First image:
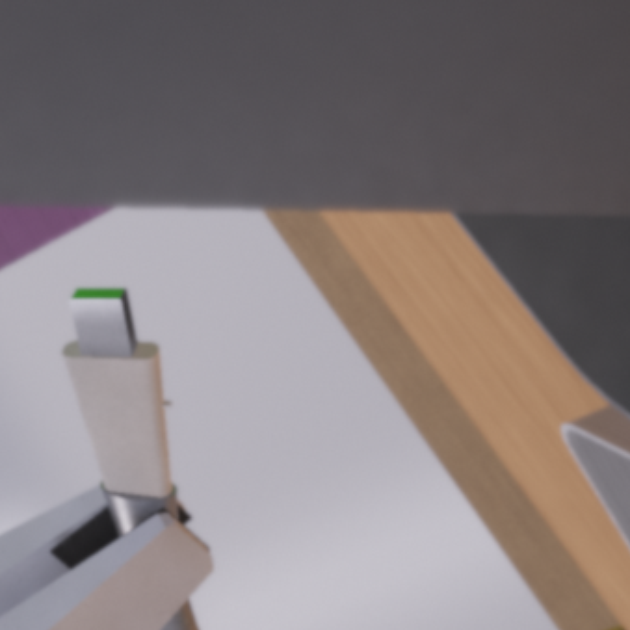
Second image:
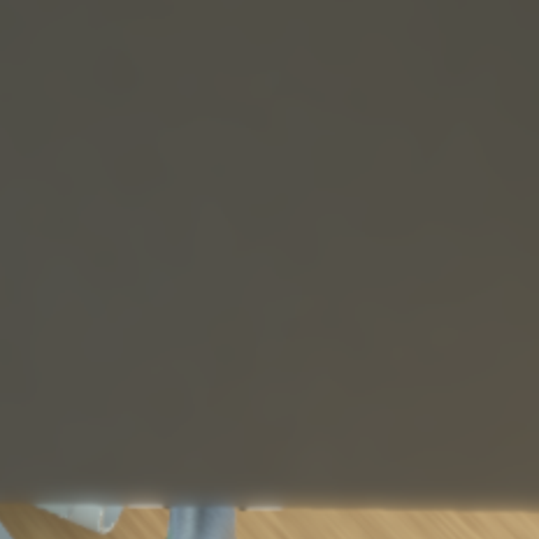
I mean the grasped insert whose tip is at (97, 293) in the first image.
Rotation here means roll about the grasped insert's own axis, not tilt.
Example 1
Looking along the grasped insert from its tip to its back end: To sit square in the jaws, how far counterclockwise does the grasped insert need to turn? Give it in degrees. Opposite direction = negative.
29.6

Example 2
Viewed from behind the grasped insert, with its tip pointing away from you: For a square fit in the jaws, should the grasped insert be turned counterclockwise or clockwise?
clockwise
